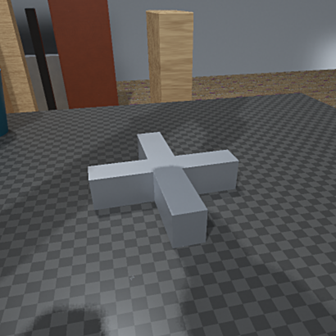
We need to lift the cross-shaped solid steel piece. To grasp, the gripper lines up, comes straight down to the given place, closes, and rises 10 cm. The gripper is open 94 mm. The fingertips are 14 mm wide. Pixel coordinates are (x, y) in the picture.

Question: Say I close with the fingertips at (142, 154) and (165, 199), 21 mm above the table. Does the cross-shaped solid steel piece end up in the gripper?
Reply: No
